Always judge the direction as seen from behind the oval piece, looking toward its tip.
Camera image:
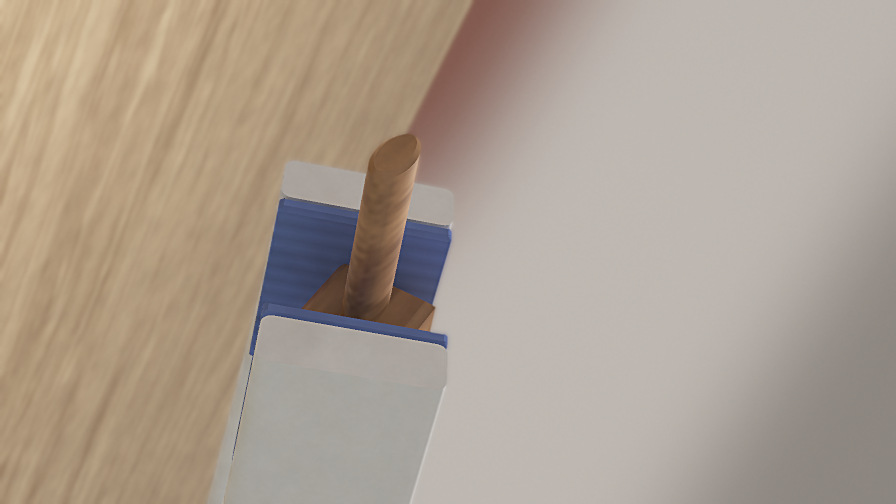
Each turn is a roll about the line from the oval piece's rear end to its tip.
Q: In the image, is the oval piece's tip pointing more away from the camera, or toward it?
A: toward
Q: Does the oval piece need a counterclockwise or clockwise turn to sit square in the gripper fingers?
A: clockwise
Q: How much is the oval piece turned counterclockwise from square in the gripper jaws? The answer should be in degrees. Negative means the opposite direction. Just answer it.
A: 24.9
